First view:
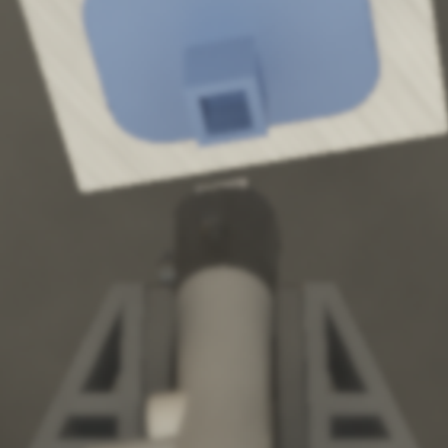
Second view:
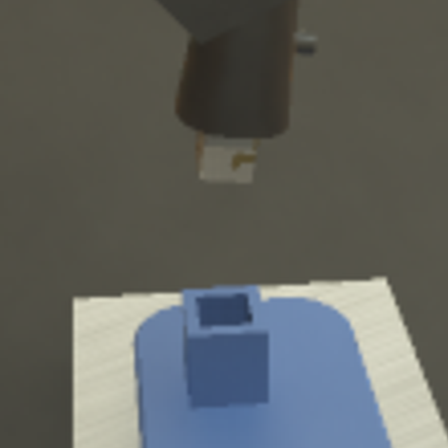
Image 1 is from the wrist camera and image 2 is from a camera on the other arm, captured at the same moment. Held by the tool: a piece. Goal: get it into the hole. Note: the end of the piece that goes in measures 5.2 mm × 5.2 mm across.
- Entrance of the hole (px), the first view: (226, 113)
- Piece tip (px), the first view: (226, 204)
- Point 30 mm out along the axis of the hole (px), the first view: (226, 287)
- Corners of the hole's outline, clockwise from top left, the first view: (197, 97), (245, 88), (254, 128), (207, 136)
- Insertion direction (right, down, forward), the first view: [0.00, -0.50, 0.87]
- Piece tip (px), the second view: (222, 169)
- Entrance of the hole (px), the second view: (224, 310)
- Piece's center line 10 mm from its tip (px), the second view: (236, 79)
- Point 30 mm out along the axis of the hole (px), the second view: (220, 50)
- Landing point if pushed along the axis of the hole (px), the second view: (224, 310)
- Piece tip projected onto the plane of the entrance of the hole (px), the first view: (226, 112)
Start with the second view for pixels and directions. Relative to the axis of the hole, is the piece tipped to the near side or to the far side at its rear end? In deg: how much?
0°
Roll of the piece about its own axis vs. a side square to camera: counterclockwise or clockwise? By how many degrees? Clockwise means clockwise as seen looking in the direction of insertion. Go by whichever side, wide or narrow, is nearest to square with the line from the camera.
Can't tell exactly from this view: somewhere between 3° counterclockwise and 37° counterclockwise. I'd look again from closer, or from another side.
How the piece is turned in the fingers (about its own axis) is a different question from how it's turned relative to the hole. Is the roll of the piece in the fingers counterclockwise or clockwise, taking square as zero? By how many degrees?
Counterclockwise, 11°
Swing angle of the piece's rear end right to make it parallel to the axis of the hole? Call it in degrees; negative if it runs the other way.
-9
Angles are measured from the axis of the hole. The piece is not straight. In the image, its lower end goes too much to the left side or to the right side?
left
